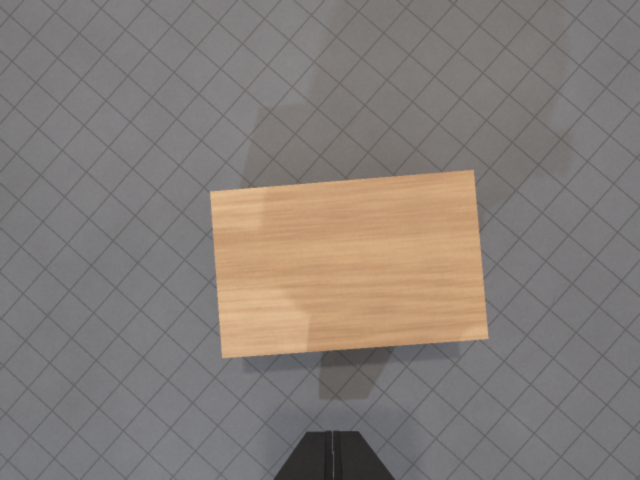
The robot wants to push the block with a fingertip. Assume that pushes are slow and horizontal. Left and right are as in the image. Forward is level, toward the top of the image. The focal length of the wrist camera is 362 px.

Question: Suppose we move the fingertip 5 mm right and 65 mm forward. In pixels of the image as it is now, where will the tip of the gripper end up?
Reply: [345, 257]

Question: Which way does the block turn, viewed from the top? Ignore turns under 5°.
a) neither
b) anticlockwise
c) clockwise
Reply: a

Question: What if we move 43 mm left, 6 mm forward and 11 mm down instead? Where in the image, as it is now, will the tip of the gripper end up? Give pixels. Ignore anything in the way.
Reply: [221, 407]

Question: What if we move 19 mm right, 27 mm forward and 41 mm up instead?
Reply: [413, 417]
